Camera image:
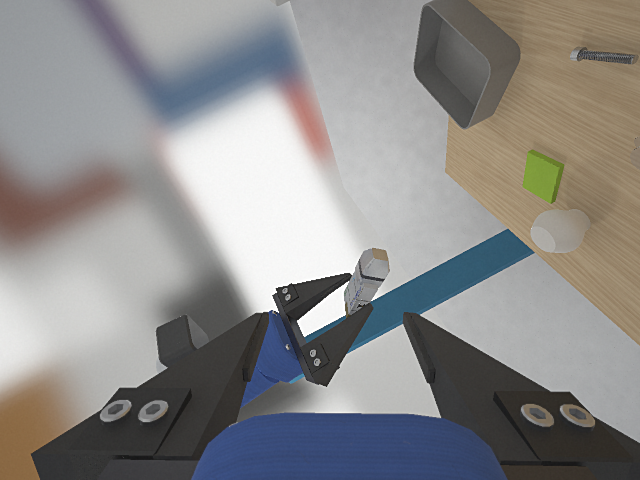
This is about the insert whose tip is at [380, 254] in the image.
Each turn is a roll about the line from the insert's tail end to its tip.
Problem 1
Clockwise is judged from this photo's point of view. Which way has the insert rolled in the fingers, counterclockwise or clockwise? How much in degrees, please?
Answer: Clockwise, 22°
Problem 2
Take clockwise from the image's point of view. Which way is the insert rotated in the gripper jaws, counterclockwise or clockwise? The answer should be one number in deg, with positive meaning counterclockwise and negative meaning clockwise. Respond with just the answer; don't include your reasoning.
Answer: -22
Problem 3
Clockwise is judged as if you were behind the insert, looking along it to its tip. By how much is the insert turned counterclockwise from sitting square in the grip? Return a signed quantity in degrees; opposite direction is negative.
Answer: +22
